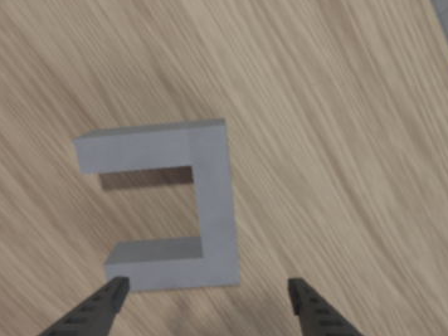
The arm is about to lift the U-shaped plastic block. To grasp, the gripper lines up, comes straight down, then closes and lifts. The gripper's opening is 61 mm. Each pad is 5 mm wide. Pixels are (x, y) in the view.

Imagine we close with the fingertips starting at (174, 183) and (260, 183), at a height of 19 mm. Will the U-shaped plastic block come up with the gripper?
Yes.
